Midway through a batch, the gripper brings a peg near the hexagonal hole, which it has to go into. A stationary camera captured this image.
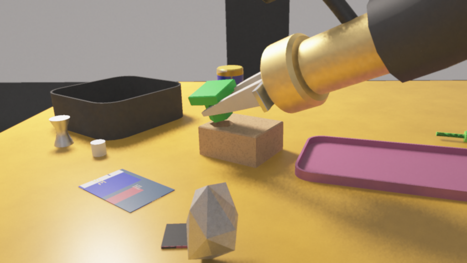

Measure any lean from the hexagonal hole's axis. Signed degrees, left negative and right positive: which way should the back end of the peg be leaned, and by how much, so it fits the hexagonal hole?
+16.5°

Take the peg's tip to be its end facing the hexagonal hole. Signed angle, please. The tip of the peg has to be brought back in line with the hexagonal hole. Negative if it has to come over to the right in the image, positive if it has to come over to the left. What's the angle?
16.5°

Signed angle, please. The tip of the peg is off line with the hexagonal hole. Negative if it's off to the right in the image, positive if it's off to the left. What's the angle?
-16.5°

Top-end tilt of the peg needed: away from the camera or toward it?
The top end needs tilting 8.8° away from the camera.

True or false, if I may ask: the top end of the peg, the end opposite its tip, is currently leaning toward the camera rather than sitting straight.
True

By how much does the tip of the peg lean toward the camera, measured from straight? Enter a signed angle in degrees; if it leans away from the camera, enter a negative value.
-8.8°
